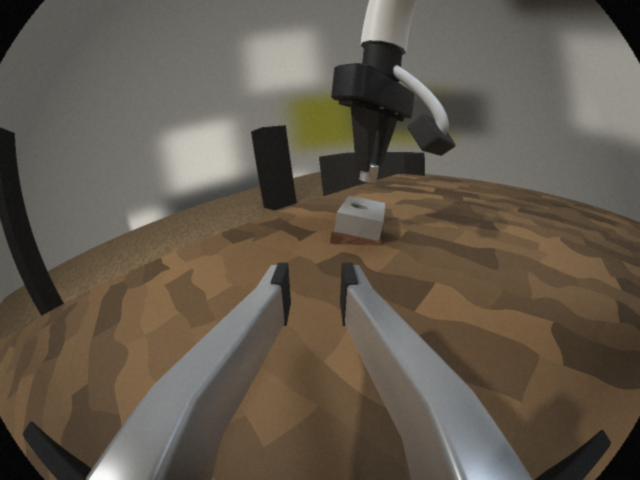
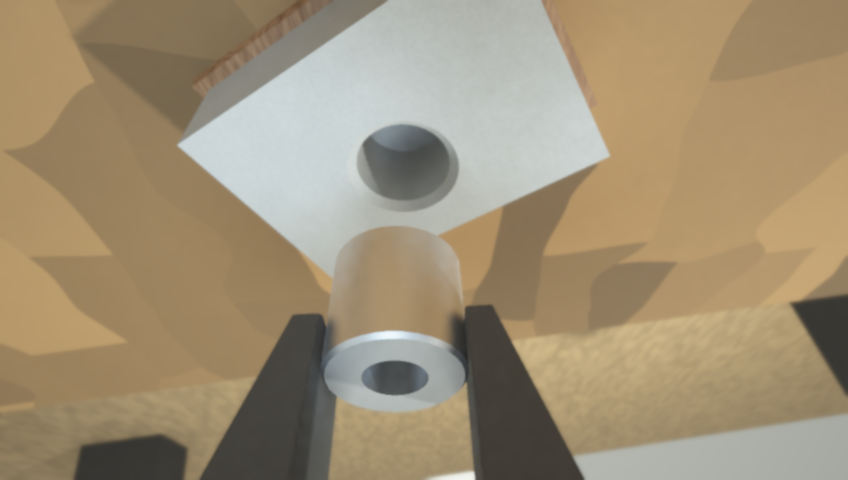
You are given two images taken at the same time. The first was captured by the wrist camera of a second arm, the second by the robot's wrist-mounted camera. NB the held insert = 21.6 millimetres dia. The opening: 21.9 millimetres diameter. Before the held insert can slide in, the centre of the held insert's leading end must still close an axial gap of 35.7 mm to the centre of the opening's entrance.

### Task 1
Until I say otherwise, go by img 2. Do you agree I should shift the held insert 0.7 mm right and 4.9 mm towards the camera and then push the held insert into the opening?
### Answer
Not yet. That move goes the wrong way. Move the held insert 0.7 mm right and 4.9 mm away from the camera. Then guide it straight in.
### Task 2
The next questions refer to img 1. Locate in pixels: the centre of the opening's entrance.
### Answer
(360, 205)
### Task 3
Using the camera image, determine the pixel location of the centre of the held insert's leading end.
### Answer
(367, 180)
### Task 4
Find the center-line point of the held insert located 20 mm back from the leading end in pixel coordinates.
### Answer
(370, 165)
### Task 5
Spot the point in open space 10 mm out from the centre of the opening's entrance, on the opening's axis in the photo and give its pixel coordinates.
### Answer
(361, 198)
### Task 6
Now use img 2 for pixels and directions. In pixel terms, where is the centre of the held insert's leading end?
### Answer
(397, 271)
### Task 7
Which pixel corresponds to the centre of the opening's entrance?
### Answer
(403, 170)
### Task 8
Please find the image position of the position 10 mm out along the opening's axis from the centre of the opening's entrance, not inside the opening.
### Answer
(402, 197)
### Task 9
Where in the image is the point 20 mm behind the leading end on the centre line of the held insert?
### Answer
(395, 373)
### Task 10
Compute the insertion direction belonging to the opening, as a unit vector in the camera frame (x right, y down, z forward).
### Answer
[-0.02, -0.70, 0.71]
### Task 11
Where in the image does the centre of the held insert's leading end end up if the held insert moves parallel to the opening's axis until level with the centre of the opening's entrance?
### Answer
(400, 152)
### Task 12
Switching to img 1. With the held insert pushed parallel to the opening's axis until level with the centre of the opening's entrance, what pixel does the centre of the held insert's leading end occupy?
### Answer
(363, 206)
